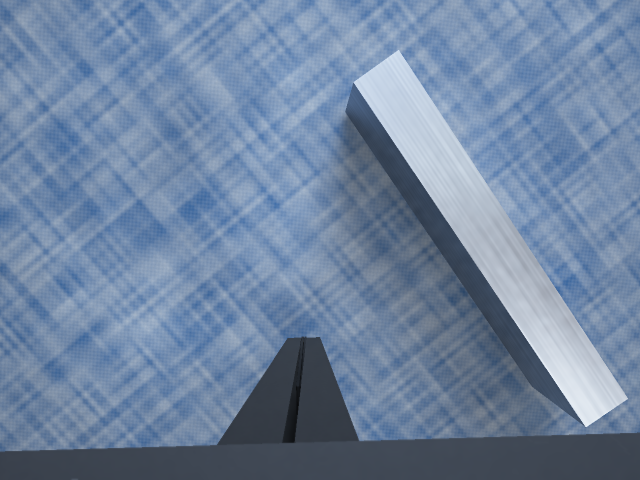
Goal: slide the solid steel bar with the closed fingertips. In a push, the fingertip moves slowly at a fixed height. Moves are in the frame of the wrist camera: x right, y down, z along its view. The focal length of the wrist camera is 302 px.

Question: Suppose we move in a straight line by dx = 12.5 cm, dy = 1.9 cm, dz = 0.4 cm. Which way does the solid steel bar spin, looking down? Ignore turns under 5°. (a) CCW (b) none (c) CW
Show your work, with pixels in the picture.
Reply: The push goes from (304, 347) to (610, 392).
In the picture, it goes mostly right.
The center of mass is at (475, 244). Projected to the push's height, it's at (468, 243).
The push's line passes below the center of mass.
Pushing right, below the center of mass, turns it counterclockwise.
Answer: a

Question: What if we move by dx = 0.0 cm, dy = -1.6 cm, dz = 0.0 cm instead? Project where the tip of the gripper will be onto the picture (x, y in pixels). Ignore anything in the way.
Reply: (304, 308)

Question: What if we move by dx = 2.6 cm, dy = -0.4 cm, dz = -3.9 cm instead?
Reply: (394, 383)
